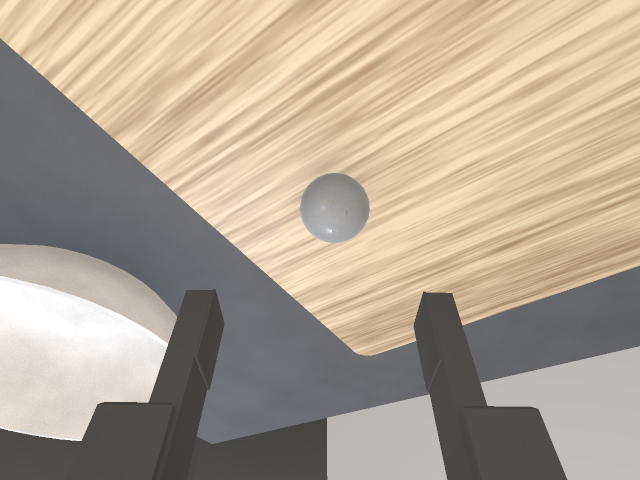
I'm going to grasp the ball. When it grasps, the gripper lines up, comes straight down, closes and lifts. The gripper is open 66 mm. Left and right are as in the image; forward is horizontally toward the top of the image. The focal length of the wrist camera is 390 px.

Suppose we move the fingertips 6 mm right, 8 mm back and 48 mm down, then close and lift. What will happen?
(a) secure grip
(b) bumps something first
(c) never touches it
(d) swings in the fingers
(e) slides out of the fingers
e

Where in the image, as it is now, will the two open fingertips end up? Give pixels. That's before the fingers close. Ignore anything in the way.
[258, 231] and [408, 232]

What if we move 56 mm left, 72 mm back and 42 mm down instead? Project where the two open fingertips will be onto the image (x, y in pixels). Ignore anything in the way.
[154, 327] and [276, 328]

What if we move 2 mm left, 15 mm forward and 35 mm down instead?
[226, 206] and [402, 208]
